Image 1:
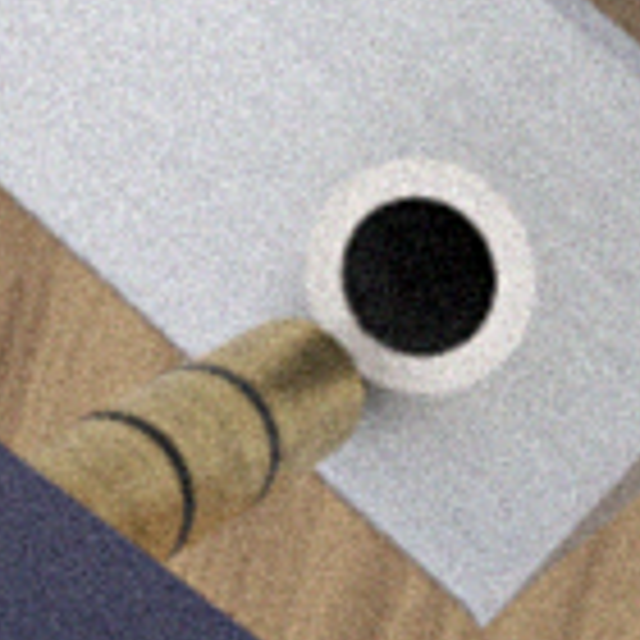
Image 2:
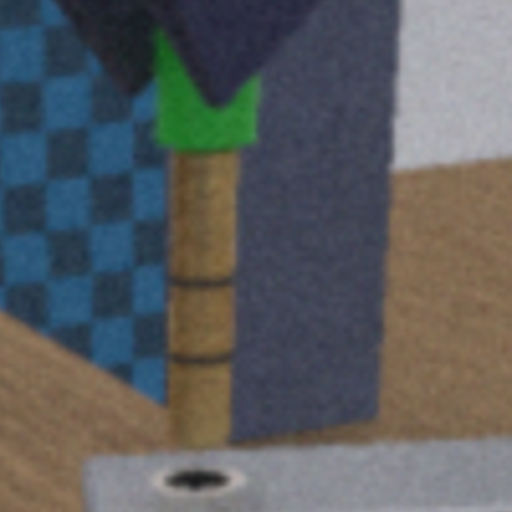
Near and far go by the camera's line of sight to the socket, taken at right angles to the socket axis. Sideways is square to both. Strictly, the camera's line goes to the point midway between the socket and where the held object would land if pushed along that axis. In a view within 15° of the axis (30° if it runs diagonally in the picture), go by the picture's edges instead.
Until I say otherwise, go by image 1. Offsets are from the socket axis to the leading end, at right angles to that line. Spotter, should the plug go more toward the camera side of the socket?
Yes

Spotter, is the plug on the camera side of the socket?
No

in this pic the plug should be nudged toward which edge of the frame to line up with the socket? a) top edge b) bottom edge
a

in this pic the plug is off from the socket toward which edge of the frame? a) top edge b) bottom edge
b
